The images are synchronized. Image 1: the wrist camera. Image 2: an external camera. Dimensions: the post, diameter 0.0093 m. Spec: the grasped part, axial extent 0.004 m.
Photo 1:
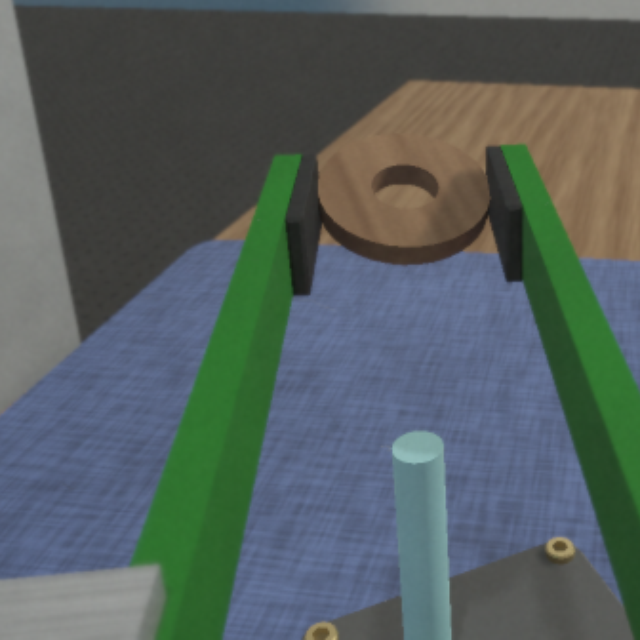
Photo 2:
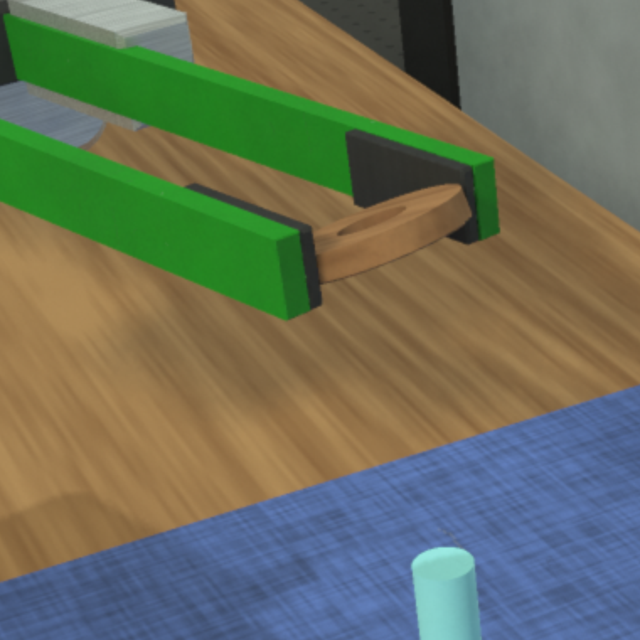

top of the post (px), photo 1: (417, 446)
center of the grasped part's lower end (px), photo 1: (403, 205)
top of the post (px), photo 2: (443, 563)
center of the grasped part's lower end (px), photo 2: (383, 248)
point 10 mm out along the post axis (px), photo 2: (437, 506)
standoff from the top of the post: 49.1 mm
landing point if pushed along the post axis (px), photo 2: (417, 549)
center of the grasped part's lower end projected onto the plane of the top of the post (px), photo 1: (417, 467)

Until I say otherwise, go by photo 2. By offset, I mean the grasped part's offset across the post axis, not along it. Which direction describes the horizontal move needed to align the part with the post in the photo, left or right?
Right

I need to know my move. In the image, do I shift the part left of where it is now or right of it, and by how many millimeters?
Right of it, 3.6 mm

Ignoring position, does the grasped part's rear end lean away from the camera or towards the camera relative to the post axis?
away

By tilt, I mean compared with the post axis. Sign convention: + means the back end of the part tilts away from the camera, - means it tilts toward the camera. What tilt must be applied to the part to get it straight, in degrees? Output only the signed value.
-13.2

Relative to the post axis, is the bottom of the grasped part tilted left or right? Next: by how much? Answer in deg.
right, 17.1°

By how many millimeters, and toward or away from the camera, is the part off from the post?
4.7 mm away from the camera.

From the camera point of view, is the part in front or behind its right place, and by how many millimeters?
Behind, 4.7 mm

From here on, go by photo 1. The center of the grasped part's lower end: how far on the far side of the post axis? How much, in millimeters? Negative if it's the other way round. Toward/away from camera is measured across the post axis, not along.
-5.9

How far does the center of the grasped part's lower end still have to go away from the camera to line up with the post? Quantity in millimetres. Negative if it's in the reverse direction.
5.9
